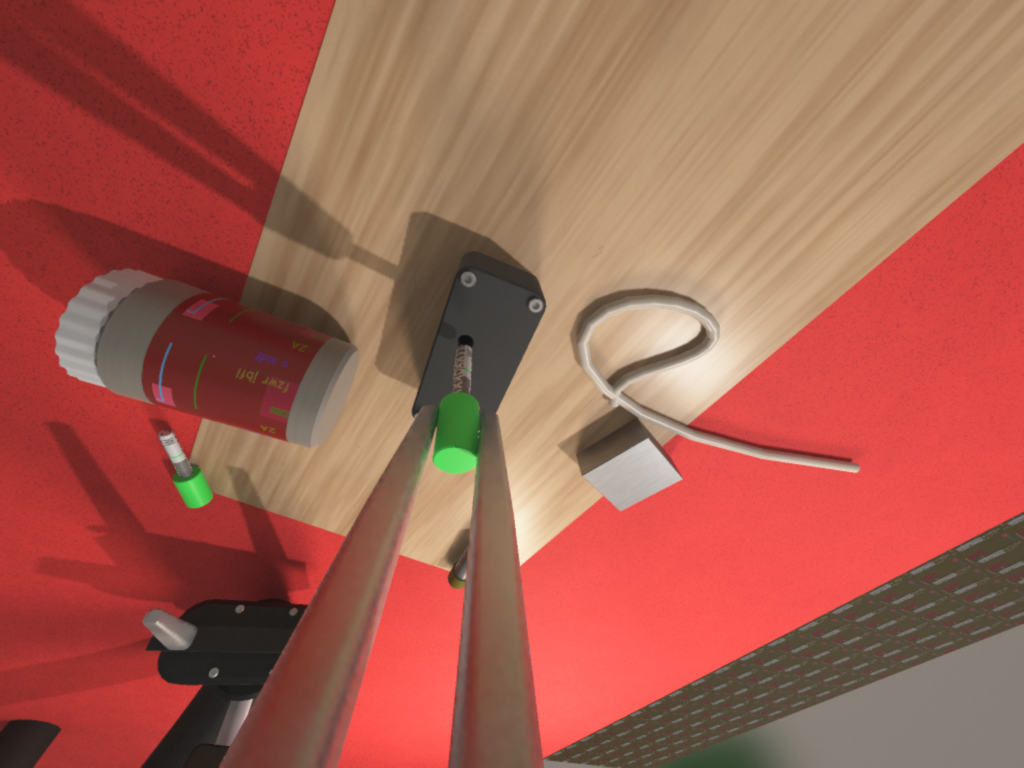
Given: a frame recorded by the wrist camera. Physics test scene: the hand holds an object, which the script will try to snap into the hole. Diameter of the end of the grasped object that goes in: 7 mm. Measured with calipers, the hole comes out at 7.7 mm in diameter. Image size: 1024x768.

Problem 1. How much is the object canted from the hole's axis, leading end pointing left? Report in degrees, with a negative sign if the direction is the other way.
2
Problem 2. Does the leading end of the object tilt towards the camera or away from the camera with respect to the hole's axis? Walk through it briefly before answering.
Leading end at [464, 351]
50 mm back along its center line: [457, 438]
If it were straight, that would be at [453, 422]
The difference has a component of 16.6 px away from the camera
At about 2.34 px/mm, that's 16.6 / 2.34 = 7.1 mm
Its tail end leans asin(7.1 / 50) = 8° that way, so its leading end points towards the camera
Answer: Towards
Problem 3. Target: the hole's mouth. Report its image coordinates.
[465, 342]
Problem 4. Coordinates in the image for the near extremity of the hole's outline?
[466, 334]
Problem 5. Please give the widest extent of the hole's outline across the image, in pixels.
17 px
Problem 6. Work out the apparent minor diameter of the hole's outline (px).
15 px
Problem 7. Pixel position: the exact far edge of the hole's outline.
[464, 349]
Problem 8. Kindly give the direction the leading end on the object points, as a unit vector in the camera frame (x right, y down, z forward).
[-0.05, -0.65, 0.75]
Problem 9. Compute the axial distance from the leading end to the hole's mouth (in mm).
9.1 mm
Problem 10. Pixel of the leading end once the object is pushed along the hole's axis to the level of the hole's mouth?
[465, 342]
